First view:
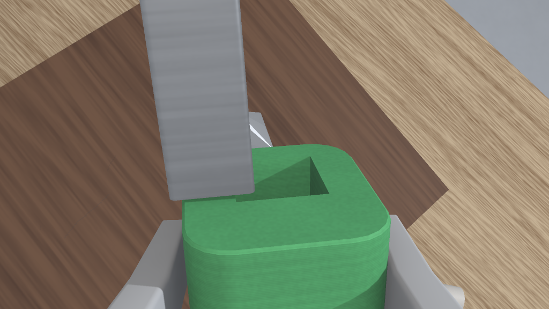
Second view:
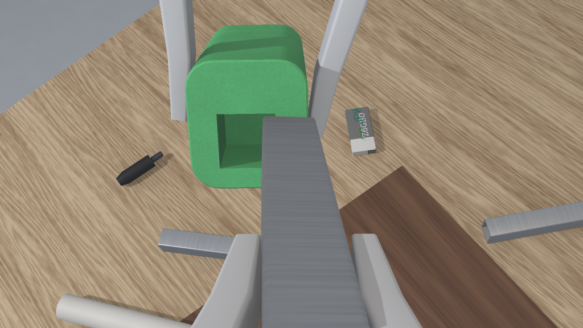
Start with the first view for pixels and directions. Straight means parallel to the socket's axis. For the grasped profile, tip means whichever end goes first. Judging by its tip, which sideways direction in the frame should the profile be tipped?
Left
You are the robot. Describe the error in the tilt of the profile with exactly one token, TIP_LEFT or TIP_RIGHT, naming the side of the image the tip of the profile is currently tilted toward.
TIP_RIGHT
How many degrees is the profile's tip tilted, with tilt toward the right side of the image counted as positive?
2°
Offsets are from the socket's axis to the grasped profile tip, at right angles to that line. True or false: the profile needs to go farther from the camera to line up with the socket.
True
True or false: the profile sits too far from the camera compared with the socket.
False
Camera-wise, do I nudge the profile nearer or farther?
farther
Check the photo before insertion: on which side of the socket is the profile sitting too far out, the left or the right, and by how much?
The left, 12 mm
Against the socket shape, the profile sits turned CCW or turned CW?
CW
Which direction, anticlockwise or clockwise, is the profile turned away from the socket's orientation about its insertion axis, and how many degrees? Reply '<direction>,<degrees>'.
clockwise,3
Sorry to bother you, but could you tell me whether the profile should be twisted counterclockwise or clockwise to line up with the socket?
Counterclockwise
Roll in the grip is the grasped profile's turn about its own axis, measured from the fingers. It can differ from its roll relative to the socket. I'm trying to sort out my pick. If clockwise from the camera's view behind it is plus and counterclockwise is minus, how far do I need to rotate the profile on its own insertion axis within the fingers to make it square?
-3°
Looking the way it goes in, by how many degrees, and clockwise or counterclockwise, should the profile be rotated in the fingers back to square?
It should be rotated 3° counterclockwise back to square.
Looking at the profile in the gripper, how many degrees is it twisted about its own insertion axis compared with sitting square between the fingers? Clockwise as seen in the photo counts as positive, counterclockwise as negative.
3°
